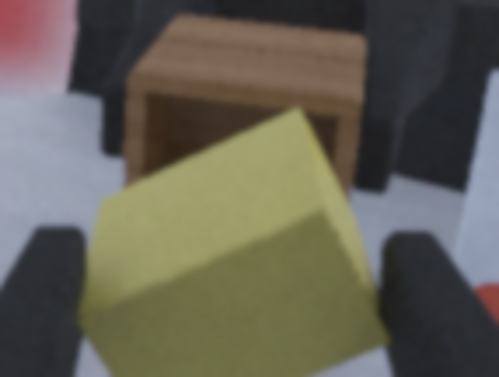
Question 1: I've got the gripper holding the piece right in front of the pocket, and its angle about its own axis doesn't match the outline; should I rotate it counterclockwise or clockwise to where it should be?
Rotate it 31° clockwise.

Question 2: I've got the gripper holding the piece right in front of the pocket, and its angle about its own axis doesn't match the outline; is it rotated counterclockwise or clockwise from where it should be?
It's rotated 31° counterclockwise from where it should be.

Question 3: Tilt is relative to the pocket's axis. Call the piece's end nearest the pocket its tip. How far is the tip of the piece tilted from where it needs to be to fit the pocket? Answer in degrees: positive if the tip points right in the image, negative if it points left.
-10°

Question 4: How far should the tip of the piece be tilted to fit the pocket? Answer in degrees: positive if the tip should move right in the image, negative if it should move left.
+10°

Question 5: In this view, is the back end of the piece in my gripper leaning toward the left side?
No

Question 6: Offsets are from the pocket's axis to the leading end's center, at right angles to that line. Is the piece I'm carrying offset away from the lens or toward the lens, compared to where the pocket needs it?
It's offset toward the lens.

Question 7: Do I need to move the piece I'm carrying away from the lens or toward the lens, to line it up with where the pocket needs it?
I need to move it away from the lens.

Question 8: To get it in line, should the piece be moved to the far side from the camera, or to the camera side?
To the far side from the camera, 3.5 mm.

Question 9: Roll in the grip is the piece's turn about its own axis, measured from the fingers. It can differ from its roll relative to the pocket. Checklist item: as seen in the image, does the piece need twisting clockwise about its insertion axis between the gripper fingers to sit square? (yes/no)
Yes

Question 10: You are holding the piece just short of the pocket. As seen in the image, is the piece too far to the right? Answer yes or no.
Yes

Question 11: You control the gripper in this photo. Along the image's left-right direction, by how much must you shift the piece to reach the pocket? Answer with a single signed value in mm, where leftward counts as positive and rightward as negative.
+1.3 mm

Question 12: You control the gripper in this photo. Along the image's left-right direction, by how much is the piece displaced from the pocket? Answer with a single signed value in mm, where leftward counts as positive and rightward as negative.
-1.3 mm
